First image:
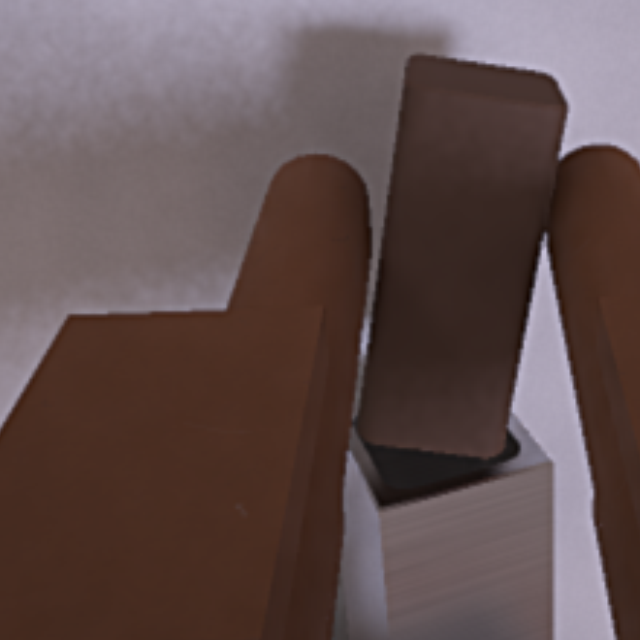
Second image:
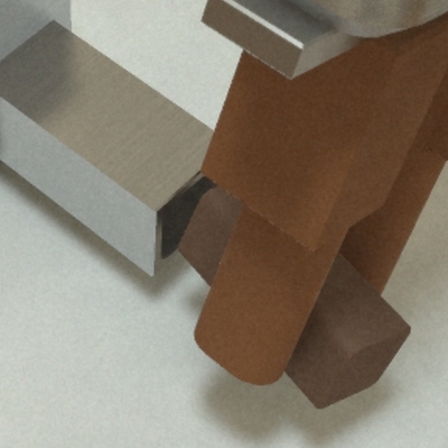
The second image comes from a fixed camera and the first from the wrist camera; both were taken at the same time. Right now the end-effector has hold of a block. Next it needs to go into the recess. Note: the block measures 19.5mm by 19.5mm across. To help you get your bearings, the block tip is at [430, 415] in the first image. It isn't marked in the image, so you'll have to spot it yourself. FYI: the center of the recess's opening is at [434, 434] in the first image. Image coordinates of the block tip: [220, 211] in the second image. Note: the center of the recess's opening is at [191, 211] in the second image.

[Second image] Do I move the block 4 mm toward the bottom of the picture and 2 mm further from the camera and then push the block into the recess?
No. Tilt the block's back end 10.5 deg toward the top of the picture and 5.4 deg further from the camera, pivoting on its leading end. Turn it 21.1 deg anticlockwise, as seen from its back end. Then make that move, and push it straight in.
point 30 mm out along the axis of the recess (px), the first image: [424, 244]
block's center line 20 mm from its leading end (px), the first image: [451, 281]
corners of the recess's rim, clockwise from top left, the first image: [346, 414], [473, 382], [529, 455], [390, 494]
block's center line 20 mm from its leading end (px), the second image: [278, 275]
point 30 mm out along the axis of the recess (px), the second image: [299, 289]
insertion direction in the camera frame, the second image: [-0.70, -0.54, 0.46]
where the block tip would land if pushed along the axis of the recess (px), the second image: [198, 195]
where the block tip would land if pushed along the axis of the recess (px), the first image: [432, 452]
